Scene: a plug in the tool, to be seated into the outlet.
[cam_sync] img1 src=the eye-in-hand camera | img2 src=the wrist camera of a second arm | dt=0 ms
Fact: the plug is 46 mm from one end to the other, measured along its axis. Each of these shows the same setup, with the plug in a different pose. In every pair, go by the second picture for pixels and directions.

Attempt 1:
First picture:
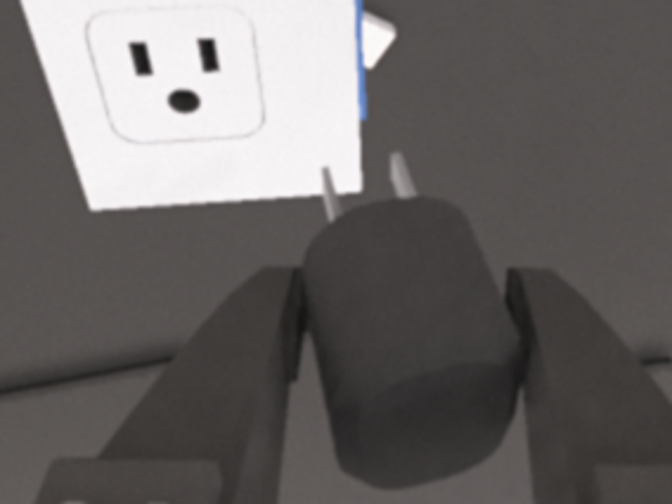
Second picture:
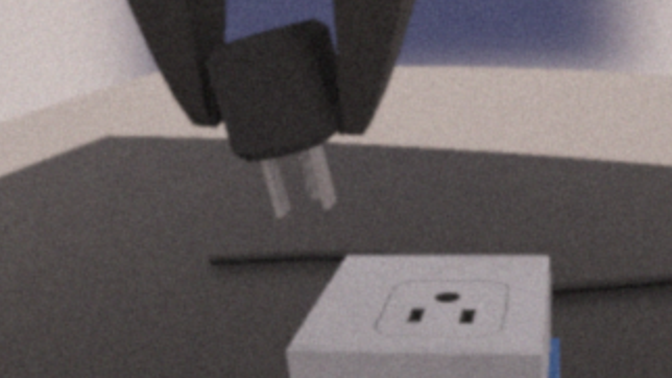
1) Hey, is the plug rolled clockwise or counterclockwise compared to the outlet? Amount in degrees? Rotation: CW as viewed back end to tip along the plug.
0°

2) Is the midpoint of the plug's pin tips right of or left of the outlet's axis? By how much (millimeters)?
Left, 30.7 mm

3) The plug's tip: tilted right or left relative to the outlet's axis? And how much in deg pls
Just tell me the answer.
Right, 9°

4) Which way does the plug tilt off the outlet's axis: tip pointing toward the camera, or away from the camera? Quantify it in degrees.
Toward, 3°

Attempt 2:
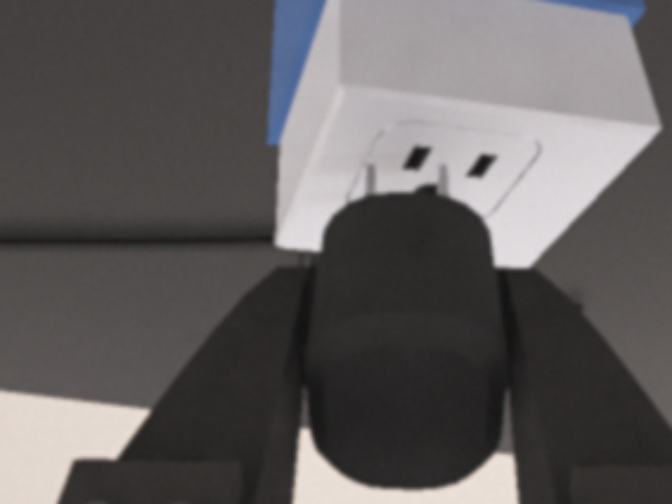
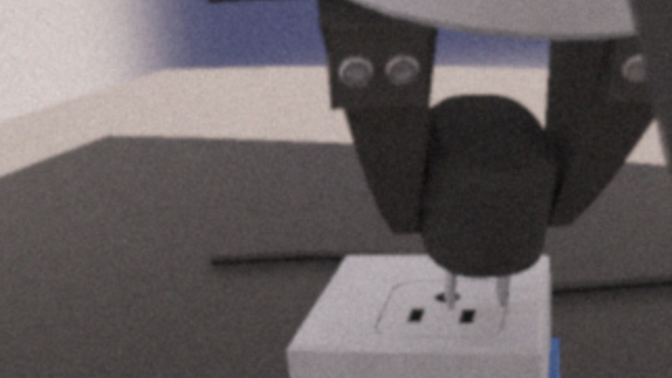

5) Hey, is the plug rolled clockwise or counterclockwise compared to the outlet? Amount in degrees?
Counterclockwise, 16°

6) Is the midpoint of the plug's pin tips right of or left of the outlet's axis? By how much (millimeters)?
Right, 6.9 mm

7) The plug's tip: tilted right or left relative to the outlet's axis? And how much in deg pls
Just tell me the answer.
Left, 6°

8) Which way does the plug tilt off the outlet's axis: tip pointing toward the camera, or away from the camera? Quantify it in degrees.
Away, 20°

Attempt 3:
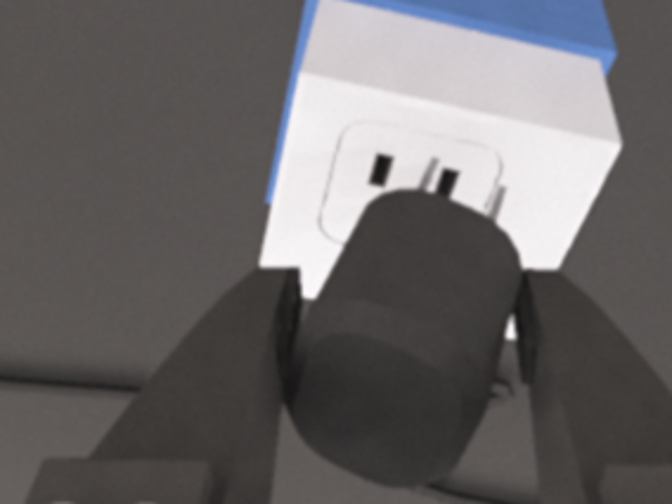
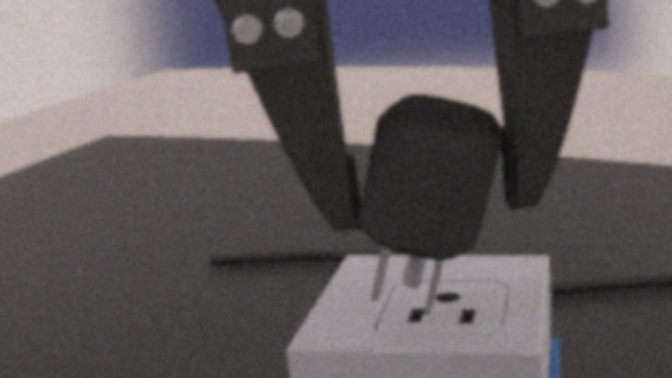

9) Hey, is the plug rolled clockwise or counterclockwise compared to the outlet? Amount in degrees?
0°

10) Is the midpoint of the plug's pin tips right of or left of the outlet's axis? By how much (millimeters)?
Left, 9.1 mm

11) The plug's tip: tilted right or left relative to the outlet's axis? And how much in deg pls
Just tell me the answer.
Left, 15°

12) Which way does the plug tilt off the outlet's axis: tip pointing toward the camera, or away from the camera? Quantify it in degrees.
Away, 3°

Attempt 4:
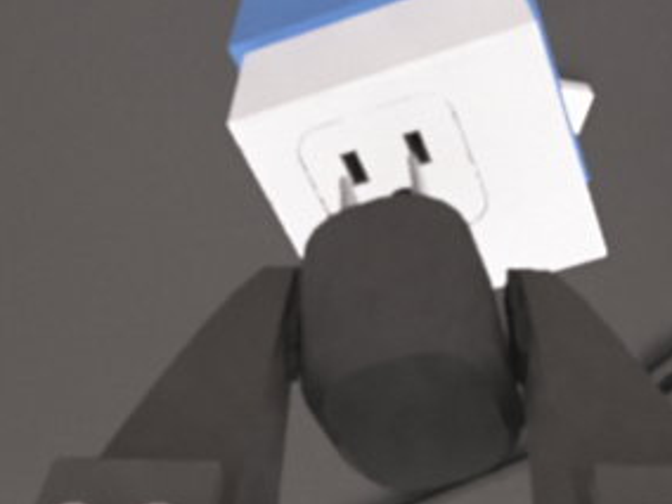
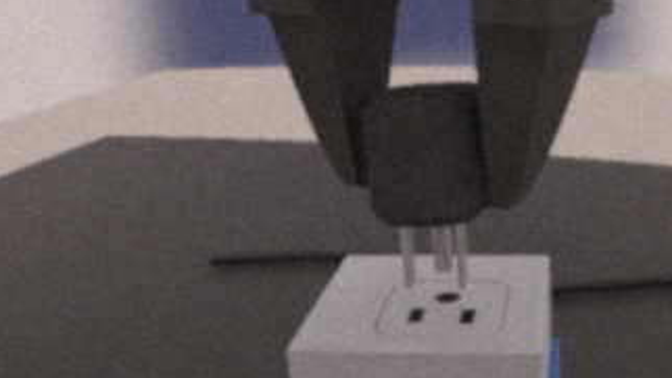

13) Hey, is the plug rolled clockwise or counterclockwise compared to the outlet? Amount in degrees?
Clockwise, 1°

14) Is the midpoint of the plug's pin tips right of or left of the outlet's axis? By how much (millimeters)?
Left, 0.6 mm

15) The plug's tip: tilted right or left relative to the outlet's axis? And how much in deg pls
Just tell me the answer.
0°

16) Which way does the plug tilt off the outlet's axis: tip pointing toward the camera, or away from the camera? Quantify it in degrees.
Toward, 5°
